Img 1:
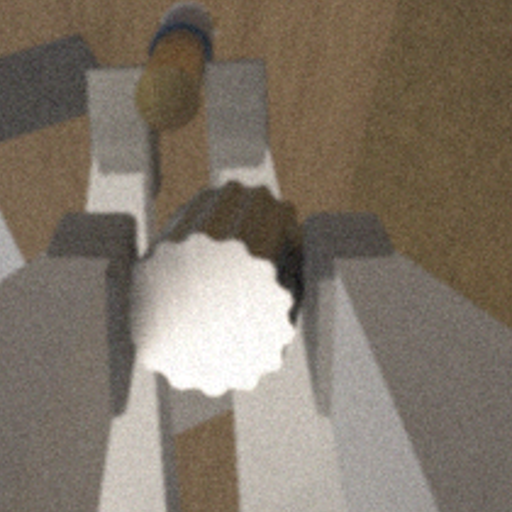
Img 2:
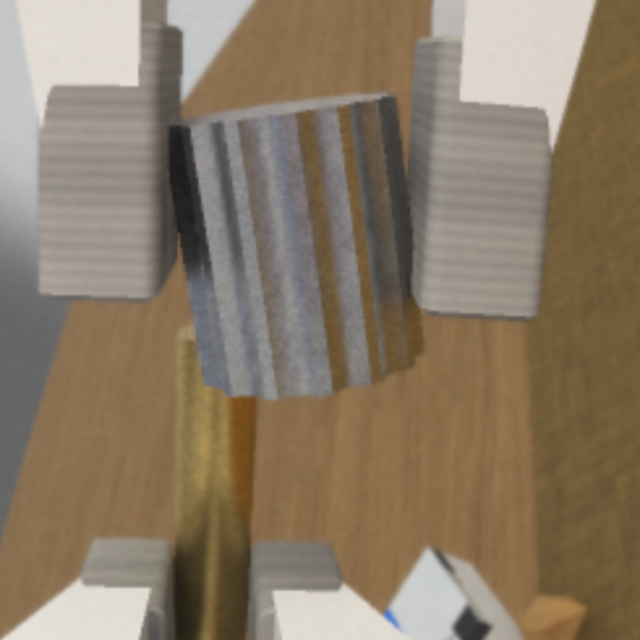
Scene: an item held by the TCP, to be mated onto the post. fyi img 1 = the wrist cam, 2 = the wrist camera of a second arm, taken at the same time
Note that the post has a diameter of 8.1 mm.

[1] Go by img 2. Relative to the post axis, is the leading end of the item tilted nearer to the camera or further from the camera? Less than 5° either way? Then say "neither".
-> neither

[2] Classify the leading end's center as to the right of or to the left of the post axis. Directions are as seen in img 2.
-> Right

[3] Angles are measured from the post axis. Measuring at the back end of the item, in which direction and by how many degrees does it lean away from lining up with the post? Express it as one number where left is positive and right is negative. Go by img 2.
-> +10°

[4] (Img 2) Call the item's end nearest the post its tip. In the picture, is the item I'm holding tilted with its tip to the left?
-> No

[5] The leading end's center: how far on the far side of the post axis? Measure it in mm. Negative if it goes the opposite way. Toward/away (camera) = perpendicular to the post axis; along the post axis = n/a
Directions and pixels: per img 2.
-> -18.4
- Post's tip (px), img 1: [167, 98]
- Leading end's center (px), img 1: [238, 250]
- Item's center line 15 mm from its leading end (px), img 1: [216, 297]
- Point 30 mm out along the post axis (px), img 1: [150, 158]
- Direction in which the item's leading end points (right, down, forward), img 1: [0.13, -0.19, 0.97]
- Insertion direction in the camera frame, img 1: [-0.05, -0.18, 0.98]
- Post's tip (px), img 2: [219, 332]
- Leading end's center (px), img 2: [312, 361]
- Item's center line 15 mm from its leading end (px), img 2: [287, 178]
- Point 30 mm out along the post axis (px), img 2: [229, 24]
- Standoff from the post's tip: 2.7 mm
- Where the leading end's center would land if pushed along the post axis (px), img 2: [311, 392]
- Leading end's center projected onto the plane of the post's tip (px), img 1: [238, 243]

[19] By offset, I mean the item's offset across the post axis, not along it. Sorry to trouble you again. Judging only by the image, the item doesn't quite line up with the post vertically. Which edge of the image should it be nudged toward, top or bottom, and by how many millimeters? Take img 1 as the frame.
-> Top, 18.5 mm

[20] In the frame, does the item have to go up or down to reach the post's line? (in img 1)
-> It has to go up in the frame.

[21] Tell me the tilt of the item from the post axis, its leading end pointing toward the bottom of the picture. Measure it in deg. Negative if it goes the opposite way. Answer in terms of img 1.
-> -1
